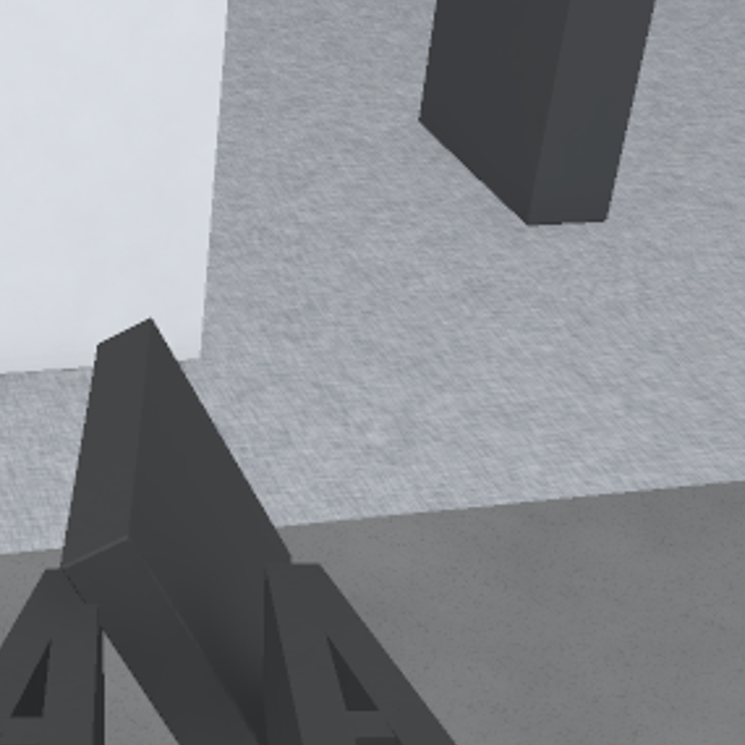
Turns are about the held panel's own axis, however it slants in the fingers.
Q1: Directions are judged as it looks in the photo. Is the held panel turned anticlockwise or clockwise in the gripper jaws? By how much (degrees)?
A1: Anticlockwise, 28 degrees
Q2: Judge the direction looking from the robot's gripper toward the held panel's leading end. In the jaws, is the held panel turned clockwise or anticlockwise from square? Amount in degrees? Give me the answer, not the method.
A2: Anticlockwise, 28 degrees
